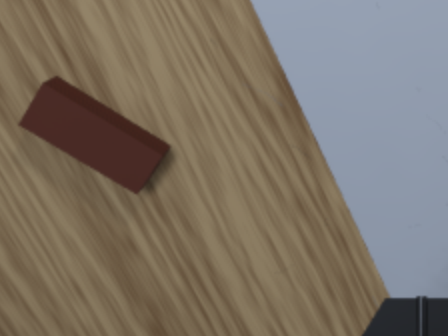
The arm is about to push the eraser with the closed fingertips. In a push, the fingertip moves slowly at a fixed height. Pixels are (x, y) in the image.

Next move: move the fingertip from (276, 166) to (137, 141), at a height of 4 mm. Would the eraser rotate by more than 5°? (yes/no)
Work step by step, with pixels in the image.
In the image, it goes mostly left.
The center of mass is at (97, 135).
The push's line passes through the center of mass.
Pushing left, through the center of mass, slides it with almost no turn.
Answer: no
